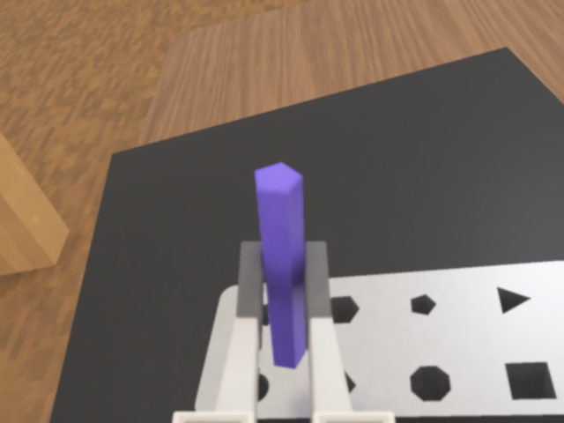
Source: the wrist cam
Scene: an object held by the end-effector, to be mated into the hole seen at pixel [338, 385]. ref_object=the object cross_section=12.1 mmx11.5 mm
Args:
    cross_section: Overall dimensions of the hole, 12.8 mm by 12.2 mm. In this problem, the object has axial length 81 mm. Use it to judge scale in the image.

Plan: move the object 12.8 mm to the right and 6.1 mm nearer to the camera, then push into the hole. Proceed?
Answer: No. Swing the object's upper end 11° to the left and 5° further from the camera, pivoting on its bottom. Turn it 12° clockwise, as seen from its upper end. Then make that move, and push it straight in.
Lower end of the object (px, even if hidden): (287, 355)
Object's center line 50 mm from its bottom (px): (281, 260)
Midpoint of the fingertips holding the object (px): (283, 258)
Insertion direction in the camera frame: [0.24, 0.73, 0.65]
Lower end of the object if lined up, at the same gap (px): (327, 355)
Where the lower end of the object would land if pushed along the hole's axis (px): (300, 384)
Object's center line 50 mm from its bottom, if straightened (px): (247, 259)
